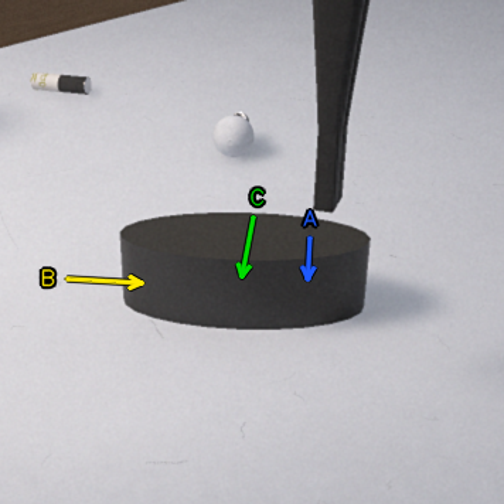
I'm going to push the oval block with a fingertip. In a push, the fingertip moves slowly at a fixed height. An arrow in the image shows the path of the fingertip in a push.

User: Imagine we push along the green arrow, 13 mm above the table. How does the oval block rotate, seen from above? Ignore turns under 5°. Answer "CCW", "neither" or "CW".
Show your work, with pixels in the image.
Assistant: The push goes from (253, 217) to (241, 276).
In the image, it goes mostly down.
The center of mass is at (242, 269). Projected to the push's height, it's at (242, 277).
The push's line passes through the center of mass.
Pushing down, through the center of mass, slides it with almost no turn.
Answer: neither
